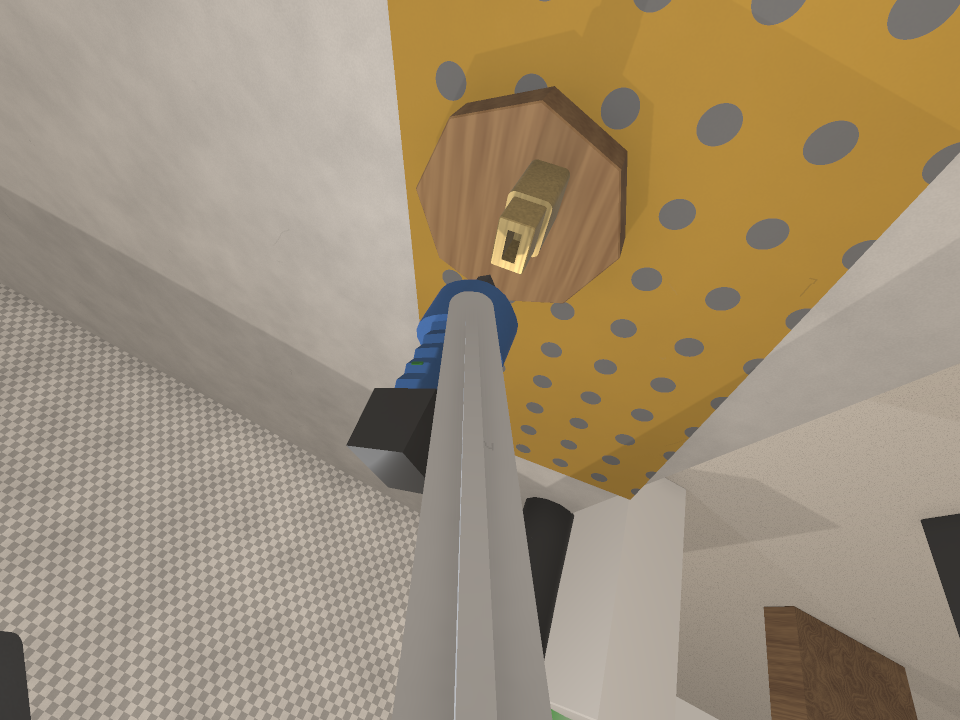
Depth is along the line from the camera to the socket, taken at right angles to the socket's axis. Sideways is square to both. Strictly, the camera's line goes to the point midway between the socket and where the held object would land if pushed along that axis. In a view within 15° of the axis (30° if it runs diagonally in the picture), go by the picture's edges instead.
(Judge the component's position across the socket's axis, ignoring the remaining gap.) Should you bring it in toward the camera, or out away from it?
In toward the camera
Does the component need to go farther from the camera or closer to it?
Closer to the camera, by 9.9 mm.
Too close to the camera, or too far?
Too far.
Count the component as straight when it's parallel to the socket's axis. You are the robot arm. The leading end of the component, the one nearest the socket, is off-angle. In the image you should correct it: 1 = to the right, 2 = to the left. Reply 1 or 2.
1
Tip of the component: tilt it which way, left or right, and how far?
1.7° to the right
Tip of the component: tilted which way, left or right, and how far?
1.7° to the left
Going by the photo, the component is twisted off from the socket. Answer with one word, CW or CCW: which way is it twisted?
CCW
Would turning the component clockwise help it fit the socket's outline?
Yes.
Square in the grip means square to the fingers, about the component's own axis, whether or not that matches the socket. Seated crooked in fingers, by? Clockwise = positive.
-28.5°
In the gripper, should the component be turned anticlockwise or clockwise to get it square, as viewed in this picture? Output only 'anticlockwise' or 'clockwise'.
clockwise
